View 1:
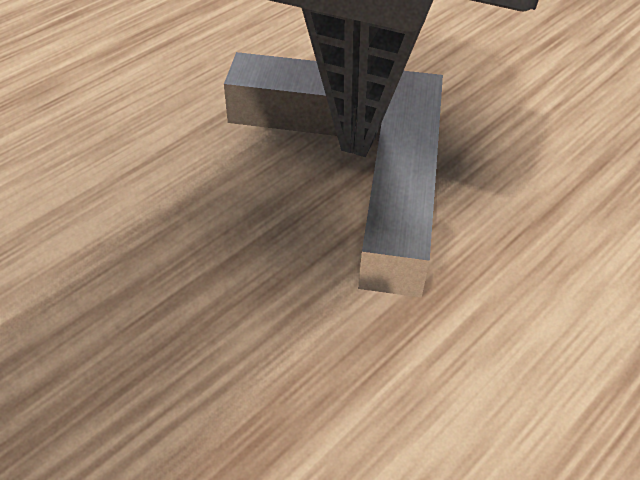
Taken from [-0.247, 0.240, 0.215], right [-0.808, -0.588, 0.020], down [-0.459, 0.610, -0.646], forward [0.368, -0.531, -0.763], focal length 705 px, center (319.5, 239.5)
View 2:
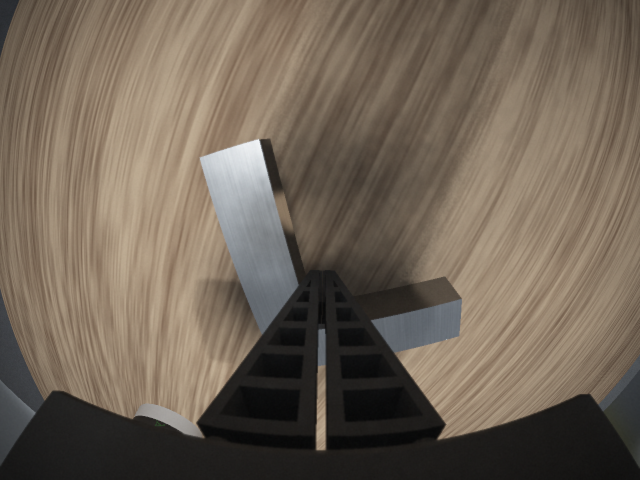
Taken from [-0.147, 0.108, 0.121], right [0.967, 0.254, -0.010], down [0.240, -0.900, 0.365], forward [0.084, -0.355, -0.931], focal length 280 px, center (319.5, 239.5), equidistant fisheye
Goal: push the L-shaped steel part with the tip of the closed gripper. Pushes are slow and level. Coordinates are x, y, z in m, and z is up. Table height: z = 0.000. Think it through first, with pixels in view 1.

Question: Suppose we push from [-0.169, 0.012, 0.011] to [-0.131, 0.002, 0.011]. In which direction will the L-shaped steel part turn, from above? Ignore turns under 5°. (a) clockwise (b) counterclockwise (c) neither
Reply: Center of mass: [363, 140]
Path: [475, 139] to [411, 94]
Looking along the push, its line passes 0.038 m right of the center of mass.
Pushing on the right turns it counterclockwise.
Answer: b
